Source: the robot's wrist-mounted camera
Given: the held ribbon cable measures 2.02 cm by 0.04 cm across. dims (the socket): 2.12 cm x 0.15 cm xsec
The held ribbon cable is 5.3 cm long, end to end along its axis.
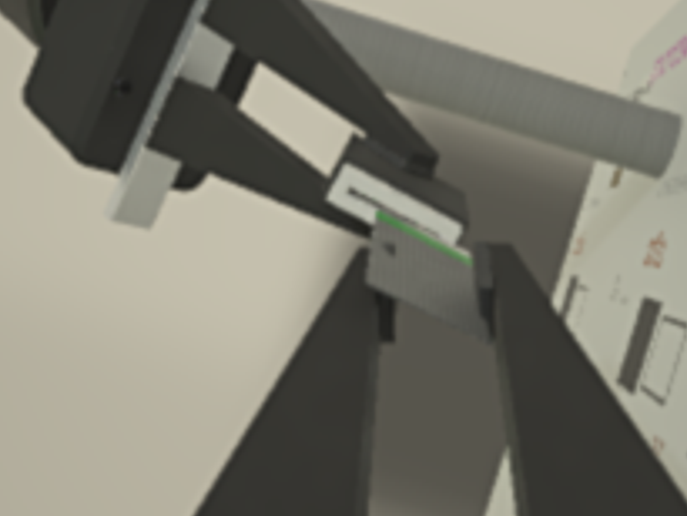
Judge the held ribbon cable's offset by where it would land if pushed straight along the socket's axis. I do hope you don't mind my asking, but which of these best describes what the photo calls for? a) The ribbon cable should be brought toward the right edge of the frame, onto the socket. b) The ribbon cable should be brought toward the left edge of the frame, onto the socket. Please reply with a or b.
b
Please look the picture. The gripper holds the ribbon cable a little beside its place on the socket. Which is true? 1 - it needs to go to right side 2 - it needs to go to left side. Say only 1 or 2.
2
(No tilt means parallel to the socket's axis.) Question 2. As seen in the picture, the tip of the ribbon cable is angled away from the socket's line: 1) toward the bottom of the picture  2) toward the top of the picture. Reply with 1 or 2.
1
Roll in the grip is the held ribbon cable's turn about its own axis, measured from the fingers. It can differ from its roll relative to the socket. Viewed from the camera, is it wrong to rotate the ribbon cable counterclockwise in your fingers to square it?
No
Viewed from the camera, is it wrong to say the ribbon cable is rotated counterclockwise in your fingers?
Yes
